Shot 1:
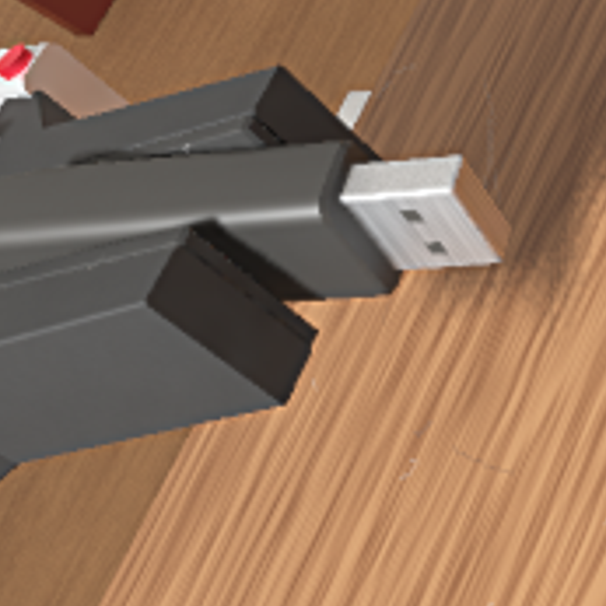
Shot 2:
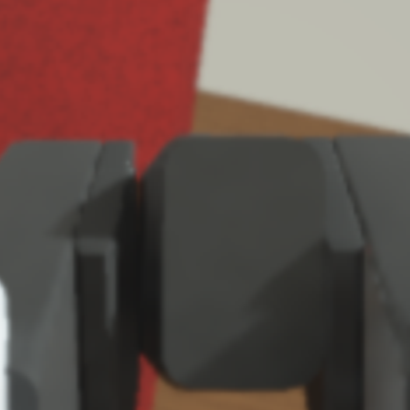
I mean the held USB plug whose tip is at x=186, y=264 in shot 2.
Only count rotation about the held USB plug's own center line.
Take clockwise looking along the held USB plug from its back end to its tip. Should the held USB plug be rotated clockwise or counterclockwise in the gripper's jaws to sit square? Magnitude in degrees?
Counterclockwise, 2°

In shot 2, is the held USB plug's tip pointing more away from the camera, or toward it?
Away

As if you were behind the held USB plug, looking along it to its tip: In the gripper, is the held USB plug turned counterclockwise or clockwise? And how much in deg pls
Clockwise, 2°

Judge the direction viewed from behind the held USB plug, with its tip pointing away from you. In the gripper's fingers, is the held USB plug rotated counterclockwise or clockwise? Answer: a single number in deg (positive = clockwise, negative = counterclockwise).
2
